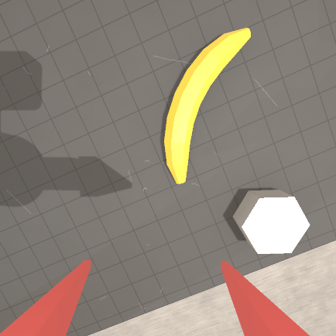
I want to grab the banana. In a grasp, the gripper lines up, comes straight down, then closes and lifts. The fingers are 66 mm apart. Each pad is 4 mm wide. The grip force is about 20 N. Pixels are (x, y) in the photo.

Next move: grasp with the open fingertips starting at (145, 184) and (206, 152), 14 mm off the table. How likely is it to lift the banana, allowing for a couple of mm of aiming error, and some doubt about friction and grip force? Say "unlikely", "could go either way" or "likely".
unlikely
